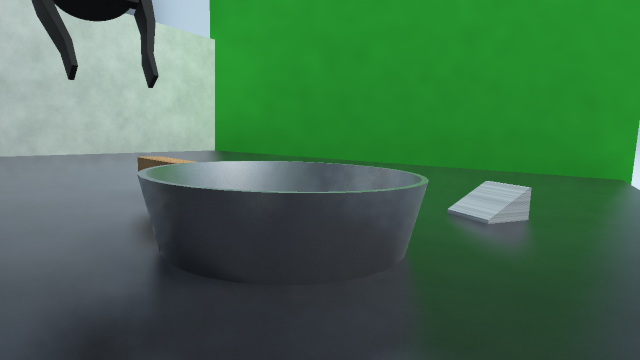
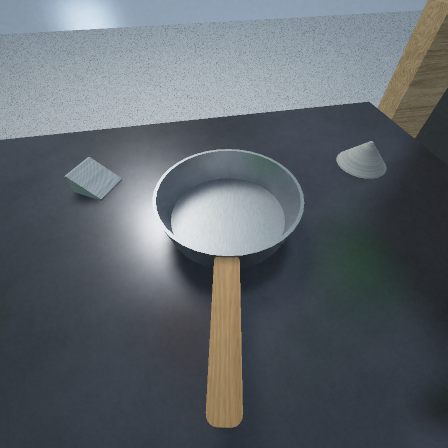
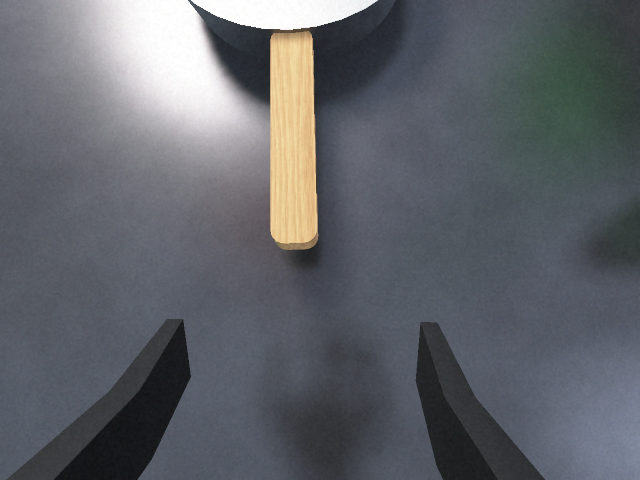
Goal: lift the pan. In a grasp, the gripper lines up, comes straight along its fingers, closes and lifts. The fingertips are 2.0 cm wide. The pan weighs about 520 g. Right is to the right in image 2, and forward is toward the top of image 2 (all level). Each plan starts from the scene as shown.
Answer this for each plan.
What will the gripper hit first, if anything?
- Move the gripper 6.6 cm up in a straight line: Nothing
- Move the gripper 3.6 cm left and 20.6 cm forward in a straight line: Nothing
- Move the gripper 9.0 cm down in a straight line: Nothing
